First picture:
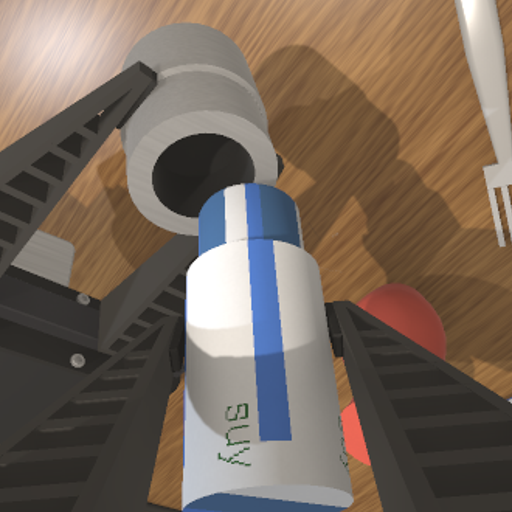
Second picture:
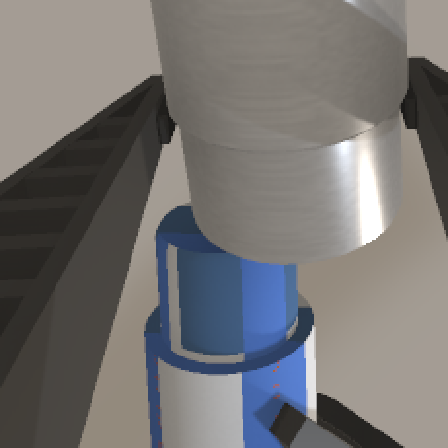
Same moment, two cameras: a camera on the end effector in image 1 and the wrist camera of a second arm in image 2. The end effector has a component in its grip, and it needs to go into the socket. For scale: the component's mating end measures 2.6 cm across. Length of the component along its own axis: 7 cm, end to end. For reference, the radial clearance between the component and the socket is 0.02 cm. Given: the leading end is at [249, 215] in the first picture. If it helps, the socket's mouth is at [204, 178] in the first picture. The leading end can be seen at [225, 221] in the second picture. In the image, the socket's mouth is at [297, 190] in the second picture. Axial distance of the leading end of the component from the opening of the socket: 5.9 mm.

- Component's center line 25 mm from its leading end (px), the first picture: [254, 298]
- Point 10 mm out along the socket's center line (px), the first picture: [208, 201]
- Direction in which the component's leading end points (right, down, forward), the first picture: [-0.06, -0.79, 0.61]
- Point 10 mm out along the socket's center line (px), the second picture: [301, 235]
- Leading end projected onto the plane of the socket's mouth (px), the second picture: [221, 195]
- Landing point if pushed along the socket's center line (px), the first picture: [245, 201]
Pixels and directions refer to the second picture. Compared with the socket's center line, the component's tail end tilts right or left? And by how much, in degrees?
4° left
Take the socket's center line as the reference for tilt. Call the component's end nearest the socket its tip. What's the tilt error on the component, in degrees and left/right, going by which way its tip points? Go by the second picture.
4° right
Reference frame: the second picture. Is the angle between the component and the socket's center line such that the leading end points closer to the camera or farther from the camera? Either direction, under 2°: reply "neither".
Farther
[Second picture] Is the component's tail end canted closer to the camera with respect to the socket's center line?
Yes
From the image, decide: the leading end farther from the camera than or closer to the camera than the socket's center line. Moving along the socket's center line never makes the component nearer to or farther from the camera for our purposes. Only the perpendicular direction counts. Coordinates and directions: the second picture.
Farther
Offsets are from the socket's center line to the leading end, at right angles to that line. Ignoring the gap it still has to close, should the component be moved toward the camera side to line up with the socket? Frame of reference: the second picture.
Yes
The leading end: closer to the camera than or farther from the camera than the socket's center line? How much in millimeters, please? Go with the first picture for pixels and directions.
10.5 mm farther
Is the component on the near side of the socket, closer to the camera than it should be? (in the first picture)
No
